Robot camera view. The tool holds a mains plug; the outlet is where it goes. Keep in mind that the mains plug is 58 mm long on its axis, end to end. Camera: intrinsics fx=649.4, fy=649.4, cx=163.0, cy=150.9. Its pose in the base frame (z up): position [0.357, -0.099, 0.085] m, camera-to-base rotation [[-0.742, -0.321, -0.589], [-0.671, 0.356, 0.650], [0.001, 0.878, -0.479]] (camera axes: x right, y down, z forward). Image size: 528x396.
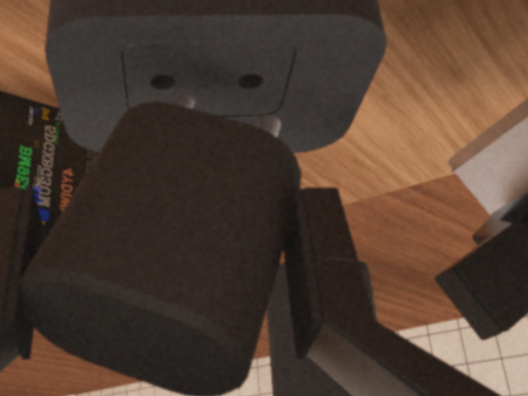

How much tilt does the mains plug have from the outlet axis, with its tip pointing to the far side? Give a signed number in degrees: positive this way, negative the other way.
+20

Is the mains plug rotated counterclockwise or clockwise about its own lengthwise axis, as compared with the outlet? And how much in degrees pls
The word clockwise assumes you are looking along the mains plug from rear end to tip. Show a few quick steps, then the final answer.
Across its tip, its midline runs from [176, 96] to [280, 124]
Matched to the outlet, that would run from [176, 97] to [280, 123]
So it's rolled about 1° clockwise
Answer: Clockwise, 1 deg

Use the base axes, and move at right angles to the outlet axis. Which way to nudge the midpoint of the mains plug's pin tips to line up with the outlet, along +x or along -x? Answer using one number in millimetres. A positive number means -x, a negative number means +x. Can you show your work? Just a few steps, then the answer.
Move right ≈ -4.2 mm, along [-0.67, -0.74, 0.00]
Move to the far side ≈ -1.5 mm, along [-0.74, 0.67, 0.00]
x: -4.2 × -0.67 + -1.5 × -0.74 = 3.9 mm
Answer: -3.9

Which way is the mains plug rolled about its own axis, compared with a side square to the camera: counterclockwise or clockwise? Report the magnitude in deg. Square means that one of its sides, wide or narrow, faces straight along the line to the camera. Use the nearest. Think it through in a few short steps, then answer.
Across its tip, its midline runs from [176, 96] to [280, 124]
Square to the camera, that would run from [177, 88] to [277, 131]
So it's rolled about 11° counterclockwise
Answer: Counterclockwise, 11 deg

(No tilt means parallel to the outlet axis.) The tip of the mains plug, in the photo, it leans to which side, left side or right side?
right

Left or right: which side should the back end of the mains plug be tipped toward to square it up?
Right

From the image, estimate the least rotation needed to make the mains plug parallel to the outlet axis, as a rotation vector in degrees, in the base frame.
[0, -26, 0]

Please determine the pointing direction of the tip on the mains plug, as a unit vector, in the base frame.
[-0.44, -0.01, -0.90]

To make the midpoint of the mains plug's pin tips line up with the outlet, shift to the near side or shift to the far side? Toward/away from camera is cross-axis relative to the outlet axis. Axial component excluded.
Near side

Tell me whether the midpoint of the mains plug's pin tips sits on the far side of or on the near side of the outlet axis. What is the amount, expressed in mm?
Far side, 1.5 mm

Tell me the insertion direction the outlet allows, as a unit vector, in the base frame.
[0.00, 0.00, -1.00]

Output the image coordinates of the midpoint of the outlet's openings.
[206, 82]

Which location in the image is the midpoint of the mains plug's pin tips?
[227, 110]

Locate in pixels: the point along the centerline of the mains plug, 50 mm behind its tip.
[145, 297]

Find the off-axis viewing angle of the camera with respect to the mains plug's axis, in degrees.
41 deg

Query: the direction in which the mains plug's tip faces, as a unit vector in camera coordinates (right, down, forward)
[0.33, -0.65, 0.69]

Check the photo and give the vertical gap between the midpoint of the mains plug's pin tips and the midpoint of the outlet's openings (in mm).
6.5 mm

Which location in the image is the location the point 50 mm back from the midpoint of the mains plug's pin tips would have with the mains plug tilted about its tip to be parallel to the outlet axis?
[241, 349]

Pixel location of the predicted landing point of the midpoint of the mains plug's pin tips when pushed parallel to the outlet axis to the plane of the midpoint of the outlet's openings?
[226, 84]

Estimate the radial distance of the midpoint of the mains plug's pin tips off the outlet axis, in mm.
4.4 mm
